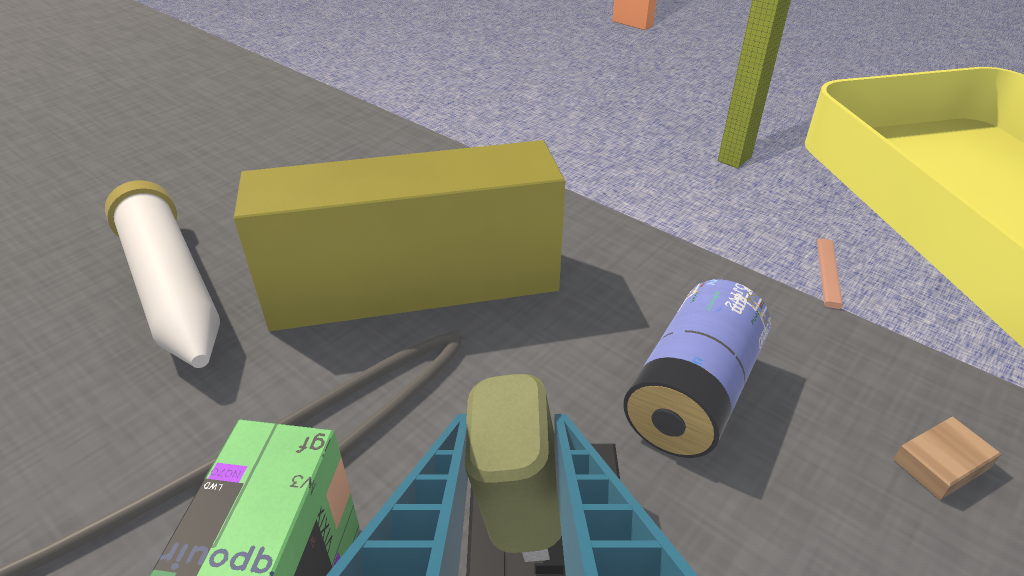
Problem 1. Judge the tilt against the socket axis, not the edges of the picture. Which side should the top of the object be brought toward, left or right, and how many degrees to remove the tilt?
Right, 9°

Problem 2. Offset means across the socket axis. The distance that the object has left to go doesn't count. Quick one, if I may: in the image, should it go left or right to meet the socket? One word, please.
right

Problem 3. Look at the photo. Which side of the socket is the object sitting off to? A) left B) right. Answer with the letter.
A
